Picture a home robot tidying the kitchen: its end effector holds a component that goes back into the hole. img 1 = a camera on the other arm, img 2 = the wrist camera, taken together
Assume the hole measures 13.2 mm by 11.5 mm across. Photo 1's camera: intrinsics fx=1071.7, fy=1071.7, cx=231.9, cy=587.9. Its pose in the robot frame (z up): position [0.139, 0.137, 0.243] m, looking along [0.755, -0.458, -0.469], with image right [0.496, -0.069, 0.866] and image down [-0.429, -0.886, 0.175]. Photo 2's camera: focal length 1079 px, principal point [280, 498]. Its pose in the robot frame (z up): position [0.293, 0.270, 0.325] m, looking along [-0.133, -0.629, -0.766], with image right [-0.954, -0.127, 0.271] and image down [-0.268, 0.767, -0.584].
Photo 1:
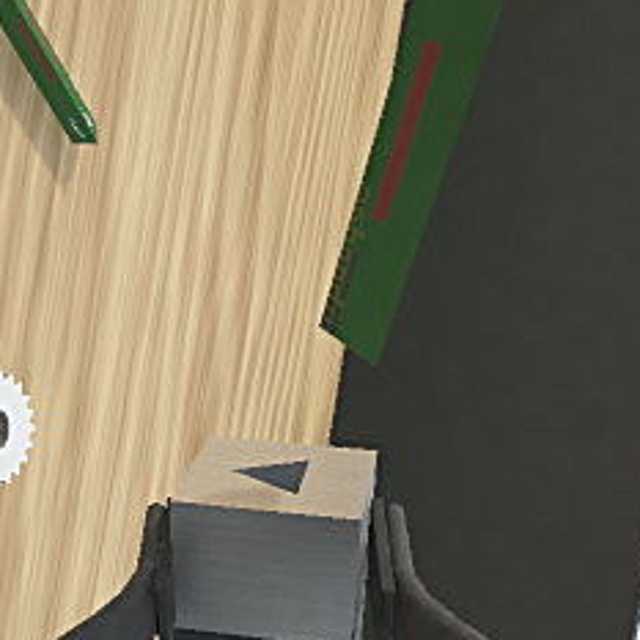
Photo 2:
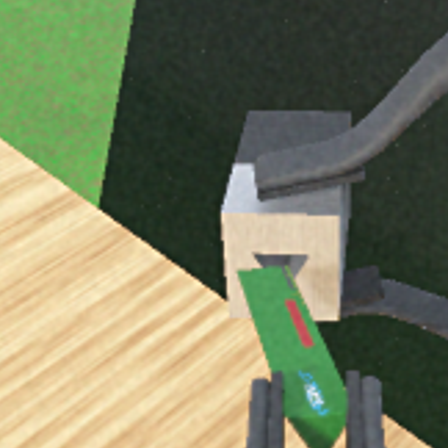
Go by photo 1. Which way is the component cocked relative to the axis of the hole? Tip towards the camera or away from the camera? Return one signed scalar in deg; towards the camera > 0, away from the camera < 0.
-16

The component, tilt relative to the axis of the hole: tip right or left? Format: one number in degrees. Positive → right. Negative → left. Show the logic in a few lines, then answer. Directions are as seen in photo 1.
Tip at [359, 340]
30 mm back along its center line: [427, 136]
If it were straight, that would be at [376, 111]
The difference has a component of 48.6 px right
At about 8.04 px/mm, that's 48.6 / 8.04 = 6.0 mm
Its tail end leans asin(6.0 / 30) = 12° that way, so its tip points left
Answer: -12
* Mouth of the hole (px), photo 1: [279, 474]
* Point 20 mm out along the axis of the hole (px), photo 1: [283, 346]
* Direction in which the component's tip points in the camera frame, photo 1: [-0.19, 0.67, 0.72]
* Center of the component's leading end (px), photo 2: [262, 282]
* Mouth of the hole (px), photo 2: [281, 268]
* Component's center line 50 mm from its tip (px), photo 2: [303, 386]
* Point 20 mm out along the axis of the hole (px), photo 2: [272, 321]
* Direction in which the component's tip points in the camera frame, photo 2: [-0.15, -0.52, 0.84]
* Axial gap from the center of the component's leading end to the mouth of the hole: 21.2 mm
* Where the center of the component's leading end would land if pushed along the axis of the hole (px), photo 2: [273, 227]
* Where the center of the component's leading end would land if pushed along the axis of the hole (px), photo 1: [349, 477]

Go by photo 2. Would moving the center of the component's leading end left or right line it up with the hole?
Right

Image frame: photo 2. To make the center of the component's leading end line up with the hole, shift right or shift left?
Right
